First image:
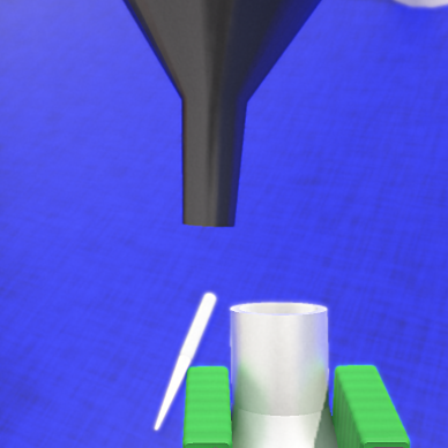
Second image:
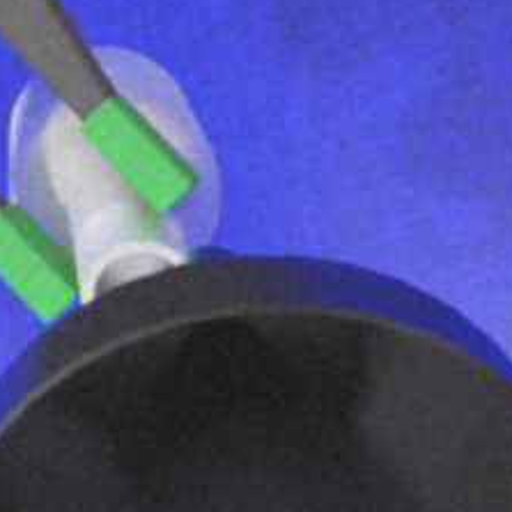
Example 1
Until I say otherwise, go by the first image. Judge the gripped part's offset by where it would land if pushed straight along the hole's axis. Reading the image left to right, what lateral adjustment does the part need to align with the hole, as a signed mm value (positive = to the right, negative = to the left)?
+13.2 mm

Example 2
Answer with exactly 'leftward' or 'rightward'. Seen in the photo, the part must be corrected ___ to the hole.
rightward

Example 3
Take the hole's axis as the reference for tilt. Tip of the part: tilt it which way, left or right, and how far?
3.7° to the right

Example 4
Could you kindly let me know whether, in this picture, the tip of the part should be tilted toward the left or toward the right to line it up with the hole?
The tip should be tilted toward the right.

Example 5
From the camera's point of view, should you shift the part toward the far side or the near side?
The far side

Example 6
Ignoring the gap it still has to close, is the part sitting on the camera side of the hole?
Yes

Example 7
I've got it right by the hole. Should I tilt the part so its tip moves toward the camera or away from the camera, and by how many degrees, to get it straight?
Tip toward the camera, 3.2°

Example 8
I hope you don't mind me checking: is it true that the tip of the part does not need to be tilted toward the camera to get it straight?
No

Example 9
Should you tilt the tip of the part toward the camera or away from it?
toward
